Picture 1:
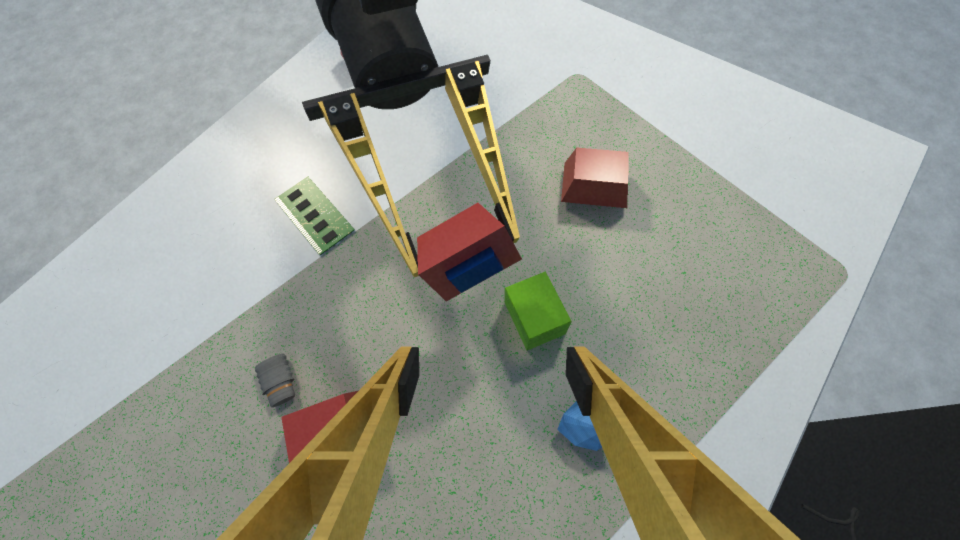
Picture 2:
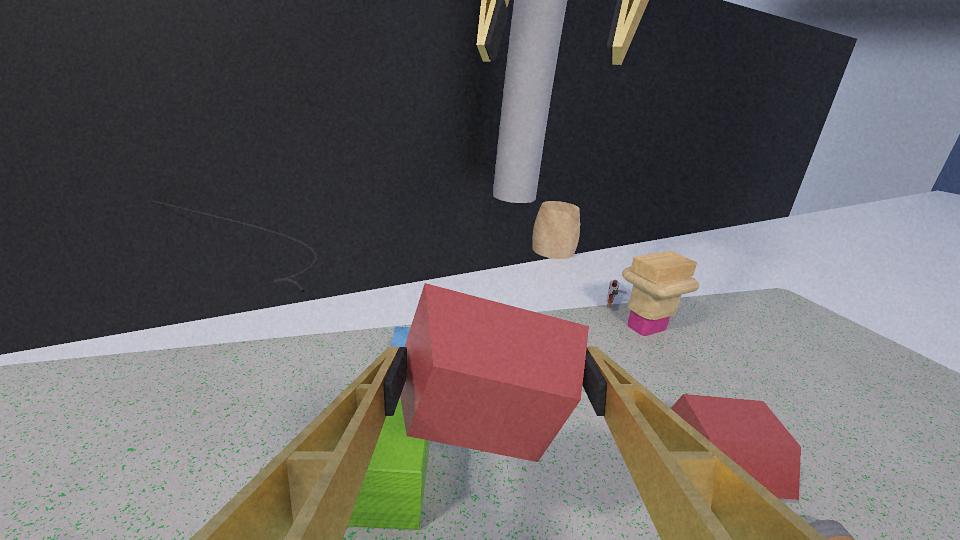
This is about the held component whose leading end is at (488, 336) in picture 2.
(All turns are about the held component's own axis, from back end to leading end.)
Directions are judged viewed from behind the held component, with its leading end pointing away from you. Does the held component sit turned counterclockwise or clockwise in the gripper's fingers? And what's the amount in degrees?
clockwise, 18°
